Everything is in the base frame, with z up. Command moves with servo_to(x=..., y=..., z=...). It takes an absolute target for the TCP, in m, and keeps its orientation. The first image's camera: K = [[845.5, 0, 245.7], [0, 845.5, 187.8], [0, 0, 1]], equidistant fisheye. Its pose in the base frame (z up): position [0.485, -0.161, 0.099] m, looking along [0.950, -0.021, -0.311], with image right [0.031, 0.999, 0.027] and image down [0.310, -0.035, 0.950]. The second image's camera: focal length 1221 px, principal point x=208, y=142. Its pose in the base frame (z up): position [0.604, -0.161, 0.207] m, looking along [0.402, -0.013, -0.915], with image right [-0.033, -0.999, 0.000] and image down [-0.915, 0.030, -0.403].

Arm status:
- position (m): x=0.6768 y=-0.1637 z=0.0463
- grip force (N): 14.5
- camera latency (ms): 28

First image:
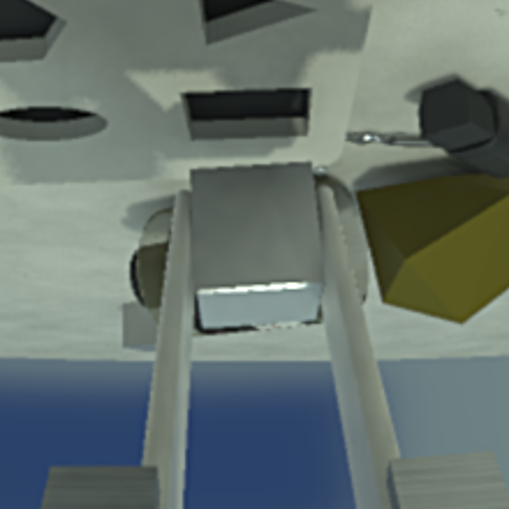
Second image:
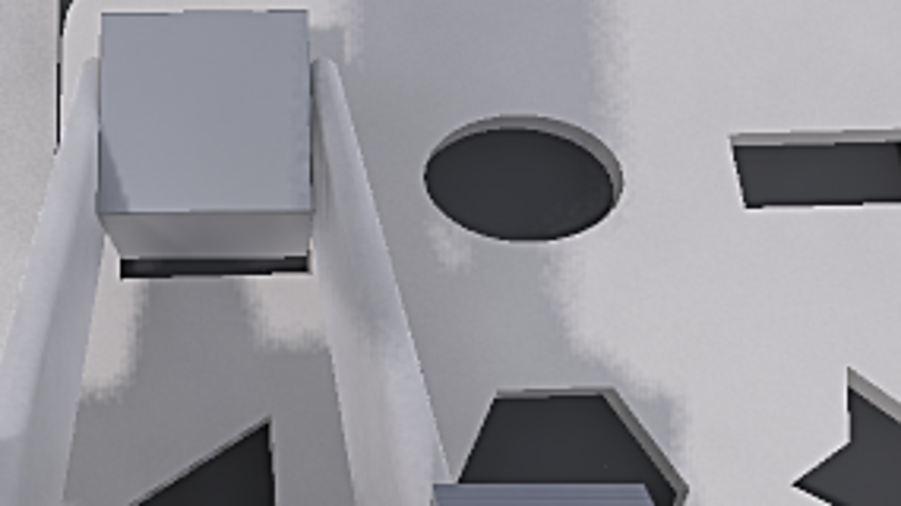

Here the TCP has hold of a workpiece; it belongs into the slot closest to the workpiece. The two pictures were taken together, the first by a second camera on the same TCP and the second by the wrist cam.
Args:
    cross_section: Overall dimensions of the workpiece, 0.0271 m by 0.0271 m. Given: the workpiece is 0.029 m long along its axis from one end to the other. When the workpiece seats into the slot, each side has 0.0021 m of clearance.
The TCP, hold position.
servo_to(x=0.6768, y=-0.1637, z=0.0463)
